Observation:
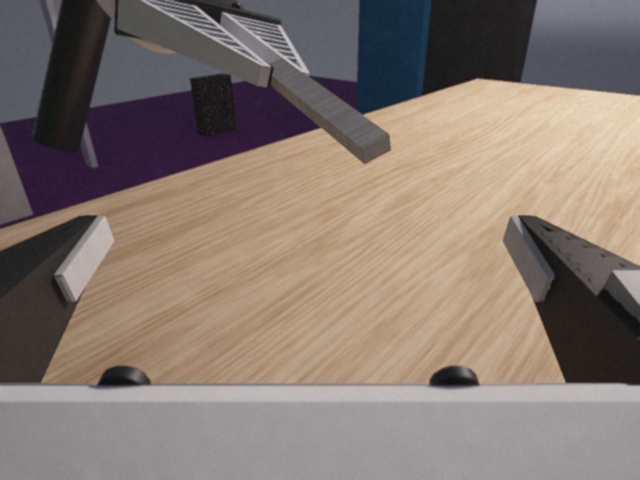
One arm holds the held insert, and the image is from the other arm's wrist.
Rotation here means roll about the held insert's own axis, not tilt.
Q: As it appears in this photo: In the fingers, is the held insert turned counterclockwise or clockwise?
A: Counterclockwise

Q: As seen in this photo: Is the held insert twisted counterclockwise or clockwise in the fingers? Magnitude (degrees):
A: 31.4 degrees counterclockwise

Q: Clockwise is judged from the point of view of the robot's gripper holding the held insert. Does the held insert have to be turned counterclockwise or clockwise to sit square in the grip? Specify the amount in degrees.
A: 31.4 degrees counterclockwise

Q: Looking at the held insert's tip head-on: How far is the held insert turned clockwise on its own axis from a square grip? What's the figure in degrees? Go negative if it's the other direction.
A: -31.4

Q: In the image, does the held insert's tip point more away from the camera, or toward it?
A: Toward
